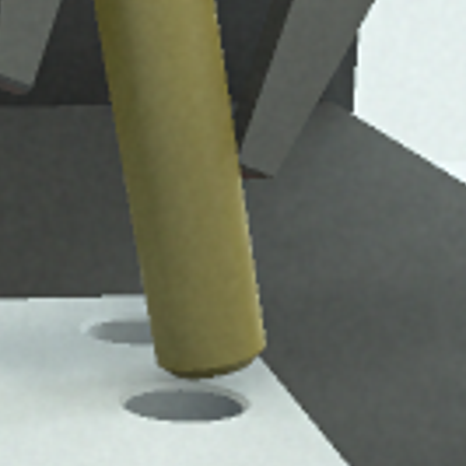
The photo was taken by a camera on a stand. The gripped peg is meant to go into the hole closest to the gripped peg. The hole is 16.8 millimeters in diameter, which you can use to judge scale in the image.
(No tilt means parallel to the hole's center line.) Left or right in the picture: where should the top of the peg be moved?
Right

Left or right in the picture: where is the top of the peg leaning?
Left

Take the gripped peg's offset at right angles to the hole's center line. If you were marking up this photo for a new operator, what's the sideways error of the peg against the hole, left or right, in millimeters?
Right, 3.8 mm

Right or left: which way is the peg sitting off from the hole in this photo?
right

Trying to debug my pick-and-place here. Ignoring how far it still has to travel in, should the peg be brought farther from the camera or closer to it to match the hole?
Closer

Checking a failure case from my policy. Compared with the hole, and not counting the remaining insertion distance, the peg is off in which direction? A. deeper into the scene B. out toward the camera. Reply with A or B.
A

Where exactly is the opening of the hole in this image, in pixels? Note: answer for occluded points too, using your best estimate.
[184, 401]

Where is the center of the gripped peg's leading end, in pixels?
[212, 365]

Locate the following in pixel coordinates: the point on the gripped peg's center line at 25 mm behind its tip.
[185, 196]

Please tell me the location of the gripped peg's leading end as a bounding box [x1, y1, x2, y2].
[172, 352, 253, 379]

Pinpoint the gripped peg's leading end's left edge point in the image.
[172, 372]

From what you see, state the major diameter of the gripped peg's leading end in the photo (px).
83

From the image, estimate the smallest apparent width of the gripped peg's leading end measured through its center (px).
23

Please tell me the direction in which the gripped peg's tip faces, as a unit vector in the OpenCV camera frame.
[0.20, 0.91, 0.36]

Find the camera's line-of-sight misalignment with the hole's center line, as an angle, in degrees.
72.5

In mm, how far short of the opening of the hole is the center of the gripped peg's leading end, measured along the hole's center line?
2.0 mm
